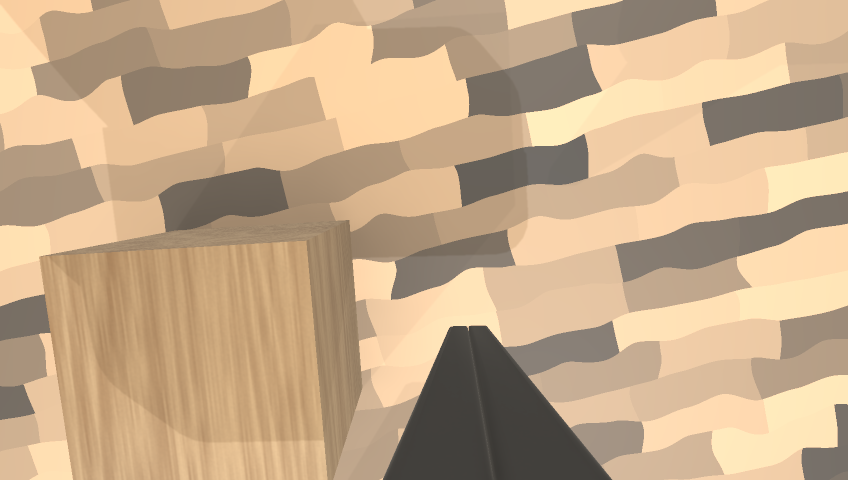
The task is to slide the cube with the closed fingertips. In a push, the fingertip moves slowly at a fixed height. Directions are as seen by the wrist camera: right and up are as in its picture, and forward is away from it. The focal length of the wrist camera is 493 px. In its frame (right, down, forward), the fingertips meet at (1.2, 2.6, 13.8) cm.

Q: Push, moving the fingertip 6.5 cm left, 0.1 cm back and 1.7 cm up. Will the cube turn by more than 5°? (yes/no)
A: yes
